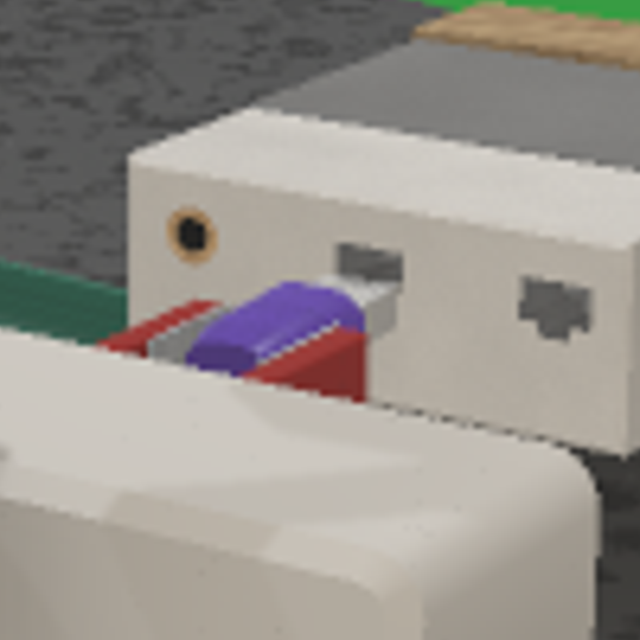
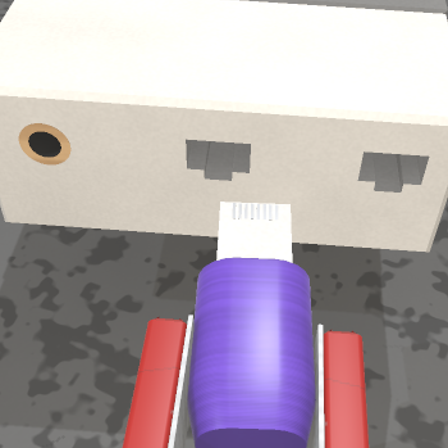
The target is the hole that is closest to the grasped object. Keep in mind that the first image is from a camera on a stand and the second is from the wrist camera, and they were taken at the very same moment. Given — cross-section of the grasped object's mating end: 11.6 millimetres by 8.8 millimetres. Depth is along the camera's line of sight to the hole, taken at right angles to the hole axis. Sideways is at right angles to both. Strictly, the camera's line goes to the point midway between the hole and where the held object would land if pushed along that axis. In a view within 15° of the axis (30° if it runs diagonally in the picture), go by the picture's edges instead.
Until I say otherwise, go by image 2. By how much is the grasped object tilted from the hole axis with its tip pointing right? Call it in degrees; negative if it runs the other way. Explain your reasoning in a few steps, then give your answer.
Tip at (254, 216)
30 mm back along its center line: (252, 369)
If it were straight, that would be at (242, 365)
The difference has a component of 10.4 px right
At about 7.16 px/mm, that's 10.4 / 7.16 = 1.5 mm
Its tail end leans asin(1.5 / 30) = 3° that way, so its tip points left
Answer: -3
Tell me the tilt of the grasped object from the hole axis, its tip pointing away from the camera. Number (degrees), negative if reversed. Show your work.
If it were straight, the grasped object would be seen about 44° from end-on
It's seen about 45° from end-on
Its tail end leans 45 - 44 = 1° away from the camera, so its tip points toward the camera
Answer: -1
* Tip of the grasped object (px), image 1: (362, 300)
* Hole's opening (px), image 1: (368, 268)
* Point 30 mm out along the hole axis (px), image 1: (268, 315)
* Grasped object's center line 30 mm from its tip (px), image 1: (267, 357)
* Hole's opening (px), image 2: (218, 156)
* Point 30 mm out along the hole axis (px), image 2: (200, 279)
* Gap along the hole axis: 15.1 mm
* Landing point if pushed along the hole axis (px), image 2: (259, 159)
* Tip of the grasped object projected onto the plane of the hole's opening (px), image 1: (411, 276)
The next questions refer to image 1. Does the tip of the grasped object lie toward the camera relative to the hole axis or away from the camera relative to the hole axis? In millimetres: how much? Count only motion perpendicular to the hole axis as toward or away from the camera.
Toward, 6.5 mm
